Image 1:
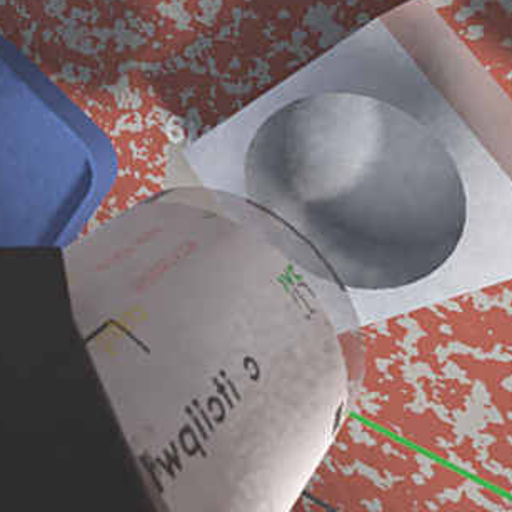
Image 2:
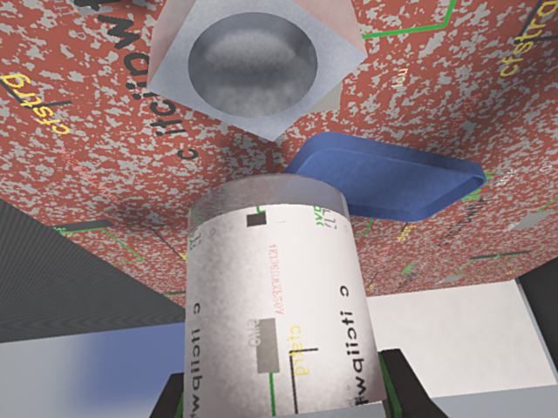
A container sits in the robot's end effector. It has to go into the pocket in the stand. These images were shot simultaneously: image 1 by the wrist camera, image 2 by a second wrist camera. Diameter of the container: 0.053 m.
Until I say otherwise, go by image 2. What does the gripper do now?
It's lined up and straight, so slide it straight in.
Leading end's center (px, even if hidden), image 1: (224, 309)
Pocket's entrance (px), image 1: (343, 193)
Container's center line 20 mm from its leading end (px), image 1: (171, 360)
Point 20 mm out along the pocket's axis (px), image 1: (314, 220)
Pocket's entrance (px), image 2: (253, 73)
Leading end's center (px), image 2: (268, 212)
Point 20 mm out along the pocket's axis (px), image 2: (257, 108)
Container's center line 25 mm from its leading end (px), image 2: (274, 284)
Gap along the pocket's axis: 66.8 mm
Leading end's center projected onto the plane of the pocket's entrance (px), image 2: (255, 73)
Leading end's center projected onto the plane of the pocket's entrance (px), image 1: (341, 194)
